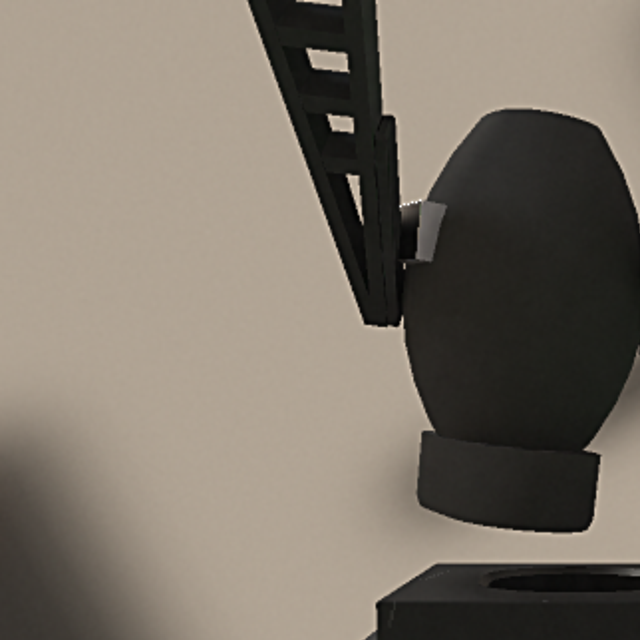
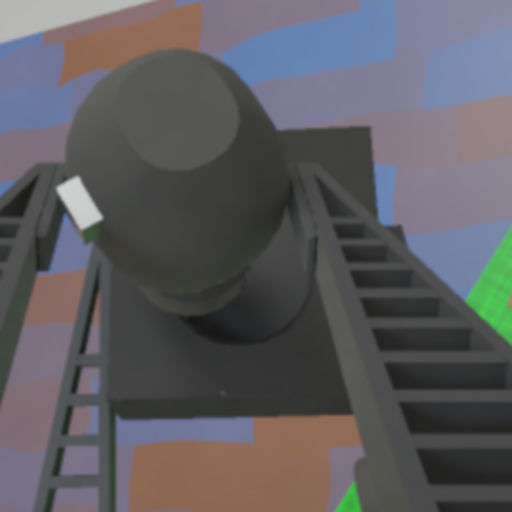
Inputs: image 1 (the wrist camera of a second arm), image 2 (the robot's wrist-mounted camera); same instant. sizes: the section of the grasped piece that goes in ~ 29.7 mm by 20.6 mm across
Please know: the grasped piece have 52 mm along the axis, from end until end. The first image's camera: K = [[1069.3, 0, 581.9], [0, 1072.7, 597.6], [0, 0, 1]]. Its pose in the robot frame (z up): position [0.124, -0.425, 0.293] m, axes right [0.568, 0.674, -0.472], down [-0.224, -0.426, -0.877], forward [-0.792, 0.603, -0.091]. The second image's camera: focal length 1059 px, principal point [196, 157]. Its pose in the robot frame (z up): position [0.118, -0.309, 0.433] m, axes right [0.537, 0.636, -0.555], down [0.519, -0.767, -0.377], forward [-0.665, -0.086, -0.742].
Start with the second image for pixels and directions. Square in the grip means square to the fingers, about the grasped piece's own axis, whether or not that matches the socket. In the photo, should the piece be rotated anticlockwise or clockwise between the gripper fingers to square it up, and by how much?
It should be rotated 30.7° clockwise between the fingers.
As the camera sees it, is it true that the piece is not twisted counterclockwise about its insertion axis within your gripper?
No
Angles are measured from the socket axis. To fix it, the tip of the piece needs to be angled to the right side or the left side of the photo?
It needs to be angled to the right side.
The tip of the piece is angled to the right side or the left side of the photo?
It is angled to the left side.
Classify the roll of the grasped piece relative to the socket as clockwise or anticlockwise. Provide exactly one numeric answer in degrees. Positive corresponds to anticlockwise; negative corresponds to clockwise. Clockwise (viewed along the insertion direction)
+30.7
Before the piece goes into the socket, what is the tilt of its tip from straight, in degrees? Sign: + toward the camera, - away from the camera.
-5.0°
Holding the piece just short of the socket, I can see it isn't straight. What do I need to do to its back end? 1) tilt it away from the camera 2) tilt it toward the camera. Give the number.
1
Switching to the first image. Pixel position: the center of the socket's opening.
[575, 578]
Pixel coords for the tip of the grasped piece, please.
[502, 516]
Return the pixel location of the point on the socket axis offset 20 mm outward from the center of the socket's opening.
[575, 435]
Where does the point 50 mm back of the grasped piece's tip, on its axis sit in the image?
[539, 138]
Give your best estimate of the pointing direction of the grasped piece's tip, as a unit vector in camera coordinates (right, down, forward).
[-0.11, 0.98, 0.18]
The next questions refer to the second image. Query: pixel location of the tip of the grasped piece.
[176, 236]
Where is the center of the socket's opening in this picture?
[239, 248]
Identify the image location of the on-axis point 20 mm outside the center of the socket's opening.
[231, 203]
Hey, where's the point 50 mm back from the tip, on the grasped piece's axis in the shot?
[177, 116]
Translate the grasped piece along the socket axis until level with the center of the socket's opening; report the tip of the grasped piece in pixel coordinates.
[182, 254]
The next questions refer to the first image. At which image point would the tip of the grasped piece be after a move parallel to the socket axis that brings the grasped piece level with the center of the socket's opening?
[502, 578]
